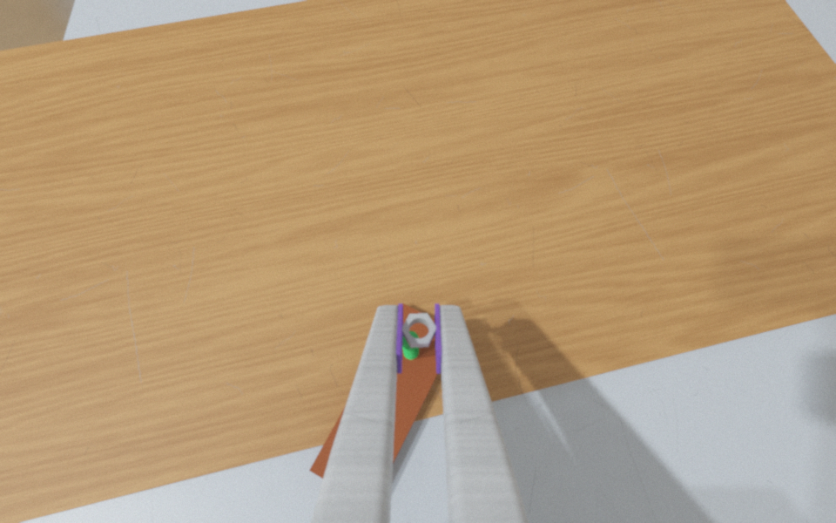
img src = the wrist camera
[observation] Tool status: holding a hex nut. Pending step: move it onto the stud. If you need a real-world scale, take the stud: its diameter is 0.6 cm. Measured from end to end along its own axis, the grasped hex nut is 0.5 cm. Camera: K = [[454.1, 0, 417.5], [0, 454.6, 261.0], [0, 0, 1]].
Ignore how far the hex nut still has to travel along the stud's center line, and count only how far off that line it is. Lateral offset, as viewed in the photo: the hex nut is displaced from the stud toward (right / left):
Right
